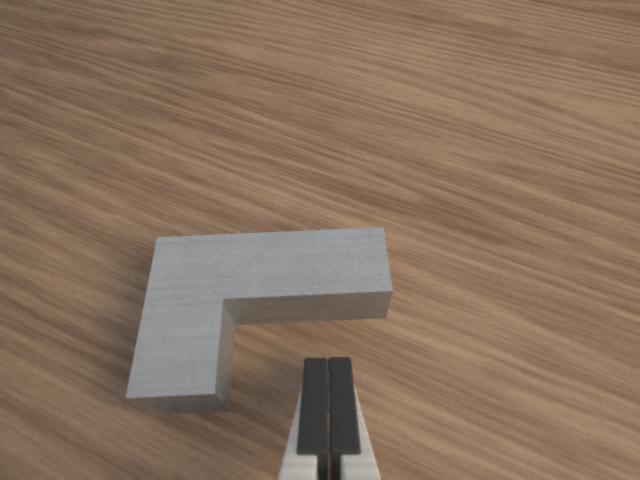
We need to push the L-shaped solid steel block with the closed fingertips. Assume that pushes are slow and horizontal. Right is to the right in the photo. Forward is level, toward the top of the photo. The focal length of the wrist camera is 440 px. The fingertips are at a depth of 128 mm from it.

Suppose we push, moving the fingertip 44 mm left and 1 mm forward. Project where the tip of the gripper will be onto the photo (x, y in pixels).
[176, 372]

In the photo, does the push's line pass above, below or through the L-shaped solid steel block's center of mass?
Below it

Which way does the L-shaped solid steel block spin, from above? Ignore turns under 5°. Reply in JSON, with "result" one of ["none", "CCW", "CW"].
{"result": "CW"}
